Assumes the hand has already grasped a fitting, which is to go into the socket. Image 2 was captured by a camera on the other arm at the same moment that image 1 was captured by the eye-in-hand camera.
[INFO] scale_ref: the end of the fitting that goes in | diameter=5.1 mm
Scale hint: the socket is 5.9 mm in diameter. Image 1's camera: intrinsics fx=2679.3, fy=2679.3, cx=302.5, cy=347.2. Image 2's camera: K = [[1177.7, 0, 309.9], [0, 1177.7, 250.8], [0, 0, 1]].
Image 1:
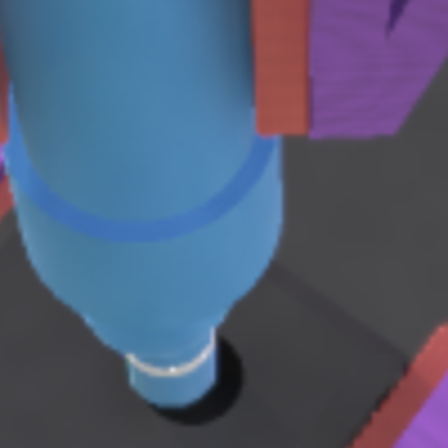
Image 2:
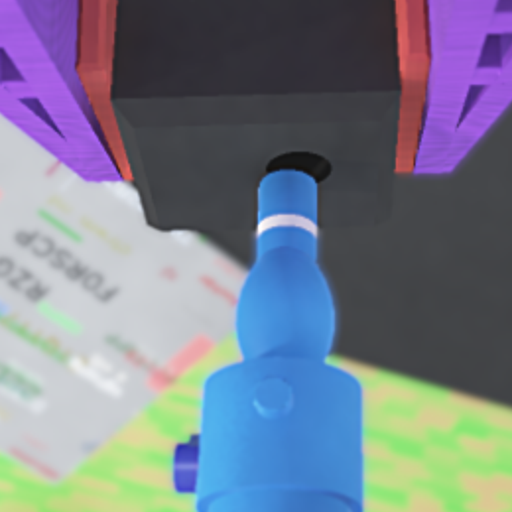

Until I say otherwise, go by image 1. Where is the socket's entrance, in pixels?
(192, 376)
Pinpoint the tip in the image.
(172, 365)
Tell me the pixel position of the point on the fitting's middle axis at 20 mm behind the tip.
(151, 208)
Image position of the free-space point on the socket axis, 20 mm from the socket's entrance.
(176, 239)
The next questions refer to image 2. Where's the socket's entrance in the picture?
(298, 169)
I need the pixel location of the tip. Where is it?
(288, 185)
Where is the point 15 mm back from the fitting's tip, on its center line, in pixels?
(284, 338)
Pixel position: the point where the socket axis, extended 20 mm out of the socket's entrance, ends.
(302, 379)
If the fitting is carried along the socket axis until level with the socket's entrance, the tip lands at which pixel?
(288, 172)
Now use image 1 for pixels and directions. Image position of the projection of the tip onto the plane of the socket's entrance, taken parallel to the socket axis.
(173, 373)
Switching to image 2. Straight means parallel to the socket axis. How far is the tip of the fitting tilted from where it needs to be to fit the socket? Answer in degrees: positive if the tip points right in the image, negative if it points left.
+1.9°
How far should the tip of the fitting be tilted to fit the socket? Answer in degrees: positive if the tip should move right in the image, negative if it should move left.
-1.9°
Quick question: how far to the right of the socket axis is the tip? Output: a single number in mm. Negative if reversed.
-0.9
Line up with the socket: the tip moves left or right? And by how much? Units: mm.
0.9 mm right
